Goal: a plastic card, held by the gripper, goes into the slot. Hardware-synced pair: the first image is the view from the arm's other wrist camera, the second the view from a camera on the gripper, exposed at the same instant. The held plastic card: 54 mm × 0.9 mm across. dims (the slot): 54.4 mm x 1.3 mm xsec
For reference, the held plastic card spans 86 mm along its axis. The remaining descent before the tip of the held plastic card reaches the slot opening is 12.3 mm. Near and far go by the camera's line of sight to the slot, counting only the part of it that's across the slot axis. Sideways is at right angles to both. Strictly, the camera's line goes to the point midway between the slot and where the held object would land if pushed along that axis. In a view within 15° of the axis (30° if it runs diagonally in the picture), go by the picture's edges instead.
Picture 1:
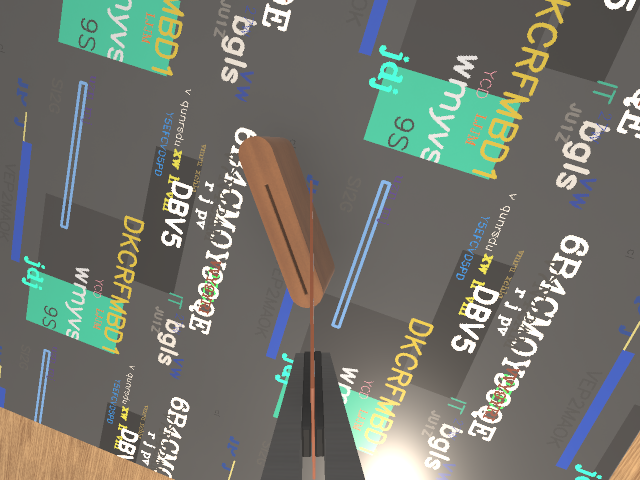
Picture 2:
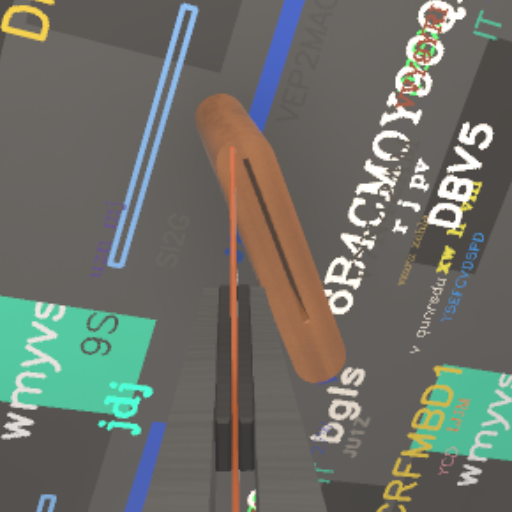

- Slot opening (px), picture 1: x=286, y=240
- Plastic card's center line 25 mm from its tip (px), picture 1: x=312, y=276
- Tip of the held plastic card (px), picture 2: x=235, y=292
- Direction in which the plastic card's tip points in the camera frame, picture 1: [-0.02, -0.65, 0.76]
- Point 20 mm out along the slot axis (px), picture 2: x=296, y=280
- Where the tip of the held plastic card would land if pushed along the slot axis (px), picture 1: x=317, y=228

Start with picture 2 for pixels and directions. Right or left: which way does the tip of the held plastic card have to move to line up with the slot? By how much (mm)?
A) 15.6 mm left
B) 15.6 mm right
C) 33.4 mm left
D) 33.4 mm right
B

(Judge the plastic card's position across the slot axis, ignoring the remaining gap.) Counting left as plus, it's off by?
15.6 mm
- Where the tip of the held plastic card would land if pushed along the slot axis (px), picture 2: x=227, y=269

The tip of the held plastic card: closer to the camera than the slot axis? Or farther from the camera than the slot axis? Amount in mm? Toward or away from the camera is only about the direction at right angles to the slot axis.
0.4 mm farther

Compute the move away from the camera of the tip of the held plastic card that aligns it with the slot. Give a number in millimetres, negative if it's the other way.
-0.4
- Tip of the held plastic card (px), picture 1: x=311, y=234

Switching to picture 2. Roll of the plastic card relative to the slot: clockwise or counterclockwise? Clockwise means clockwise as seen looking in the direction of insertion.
Clockwise

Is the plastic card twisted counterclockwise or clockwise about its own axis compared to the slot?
Clockwise
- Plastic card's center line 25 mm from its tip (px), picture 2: x=235, y=299
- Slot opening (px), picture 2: x=277, y=244
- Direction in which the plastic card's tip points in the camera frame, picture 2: [-0.01, 0.21, 0.98]
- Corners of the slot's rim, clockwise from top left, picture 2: x=244, y=163, x=249, y=161, x=307, y=317, x=303, y=319
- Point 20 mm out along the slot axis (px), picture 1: x=274, y=251

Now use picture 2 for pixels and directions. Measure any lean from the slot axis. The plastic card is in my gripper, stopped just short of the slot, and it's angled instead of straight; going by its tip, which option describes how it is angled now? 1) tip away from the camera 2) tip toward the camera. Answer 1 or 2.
1

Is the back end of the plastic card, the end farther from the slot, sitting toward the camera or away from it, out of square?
Toward the camera

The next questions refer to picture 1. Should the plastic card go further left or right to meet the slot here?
left

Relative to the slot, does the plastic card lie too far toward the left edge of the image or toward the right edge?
It lies too far toward the right edge.

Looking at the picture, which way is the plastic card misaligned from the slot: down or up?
Up

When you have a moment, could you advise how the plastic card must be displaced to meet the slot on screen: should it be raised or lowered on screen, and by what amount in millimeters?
Lowered, 6.2 mm
